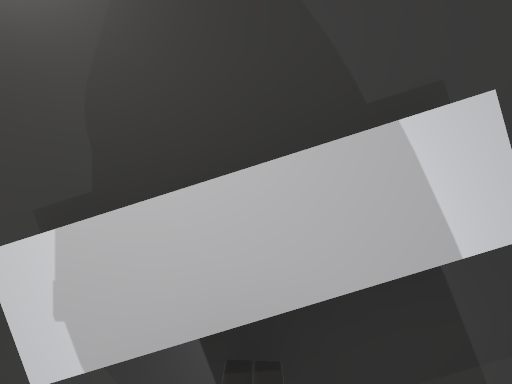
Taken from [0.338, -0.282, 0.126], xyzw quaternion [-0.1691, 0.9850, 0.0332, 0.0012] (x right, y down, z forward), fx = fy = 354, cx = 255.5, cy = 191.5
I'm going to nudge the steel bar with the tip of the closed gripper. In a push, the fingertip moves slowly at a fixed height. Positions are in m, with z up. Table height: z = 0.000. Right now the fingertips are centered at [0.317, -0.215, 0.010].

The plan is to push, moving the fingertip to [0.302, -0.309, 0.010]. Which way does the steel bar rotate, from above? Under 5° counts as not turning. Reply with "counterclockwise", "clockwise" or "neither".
counterclockwise

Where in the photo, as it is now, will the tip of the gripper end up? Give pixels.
[393, 127]

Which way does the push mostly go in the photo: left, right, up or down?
up
